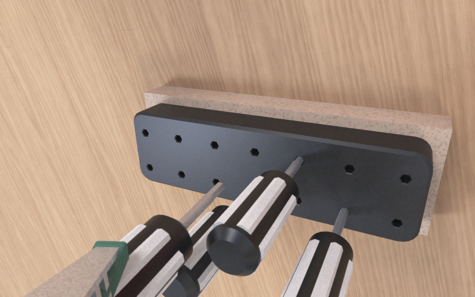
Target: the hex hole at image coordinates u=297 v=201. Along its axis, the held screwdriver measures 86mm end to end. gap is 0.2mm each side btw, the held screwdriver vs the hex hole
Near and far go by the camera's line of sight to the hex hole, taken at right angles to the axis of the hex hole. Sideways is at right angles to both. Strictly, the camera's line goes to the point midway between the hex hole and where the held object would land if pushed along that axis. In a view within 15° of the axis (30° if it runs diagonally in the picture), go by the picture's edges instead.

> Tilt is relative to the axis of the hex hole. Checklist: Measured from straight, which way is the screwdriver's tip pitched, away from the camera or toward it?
The tip is pitched 2° toward the camera.

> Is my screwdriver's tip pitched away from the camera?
No.

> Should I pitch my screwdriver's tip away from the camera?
Yes.

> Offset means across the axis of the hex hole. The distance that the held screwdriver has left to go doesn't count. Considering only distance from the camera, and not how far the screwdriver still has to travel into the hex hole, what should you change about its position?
Move it farther from the camera

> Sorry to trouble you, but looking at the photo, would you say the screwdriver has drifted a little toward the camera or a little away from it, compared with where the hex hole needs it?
toward

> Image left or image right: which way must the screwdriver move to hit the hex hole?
Image right

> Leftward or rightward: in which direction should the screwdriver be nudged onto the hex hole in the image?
Rightward

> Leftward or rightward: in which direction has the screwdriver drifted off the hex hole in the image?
Leftward
